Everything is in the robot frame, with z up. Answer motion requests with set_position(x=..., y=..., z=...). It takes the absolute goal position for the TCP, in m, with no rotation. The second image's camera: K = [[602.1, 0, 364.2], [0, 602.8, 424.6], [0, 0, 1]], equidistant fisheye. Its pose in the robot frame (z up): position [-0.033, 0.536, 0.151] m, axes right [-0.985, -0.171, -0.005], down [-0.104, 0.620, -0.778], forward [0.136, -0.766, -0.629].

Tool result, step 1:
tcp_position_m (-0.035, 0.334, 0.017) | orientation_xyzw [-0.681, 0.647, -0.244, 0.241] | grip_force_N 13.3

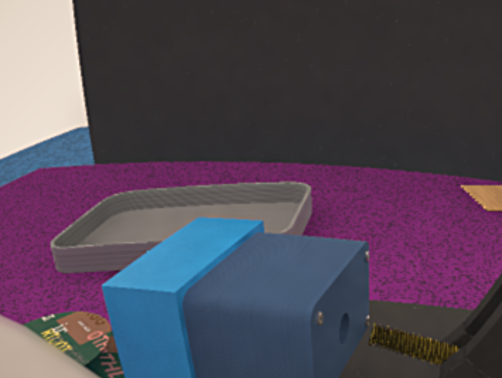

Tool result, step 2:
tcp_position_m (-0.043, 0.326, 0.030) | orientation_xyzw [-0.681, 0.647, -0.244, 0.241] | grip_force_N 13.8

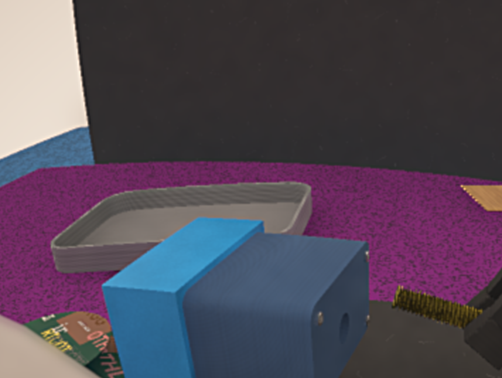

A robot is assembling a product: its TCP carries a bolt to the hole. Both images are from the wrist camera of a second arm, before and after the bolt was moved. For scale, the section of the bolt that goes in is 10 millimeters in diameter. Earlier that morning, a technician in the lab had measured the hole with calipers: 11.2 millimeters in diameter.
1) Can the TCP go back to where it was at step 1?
set_position(x=-0.035, y=0.334, z=0.017)
